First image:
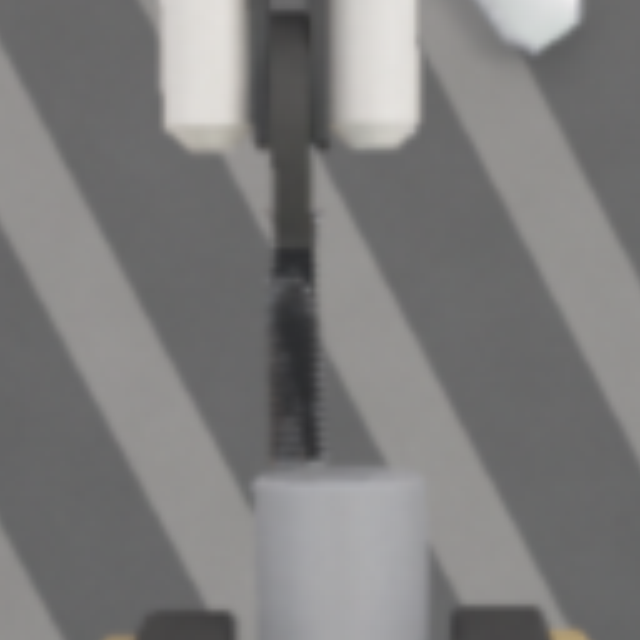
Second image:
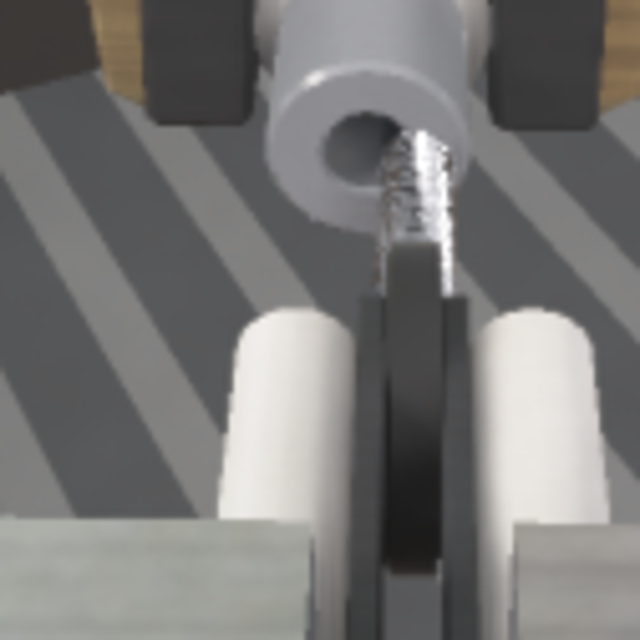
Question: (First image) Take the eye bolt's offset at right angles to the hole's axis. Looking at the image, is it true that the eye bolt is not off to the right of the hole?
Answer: Yes
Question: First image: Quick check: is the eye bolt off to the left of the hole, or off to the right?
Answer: It's off to the left.
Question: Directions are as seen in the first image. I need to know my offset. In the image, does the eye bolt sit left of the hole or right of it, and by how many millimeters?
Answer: Left of it, 2.6 mm
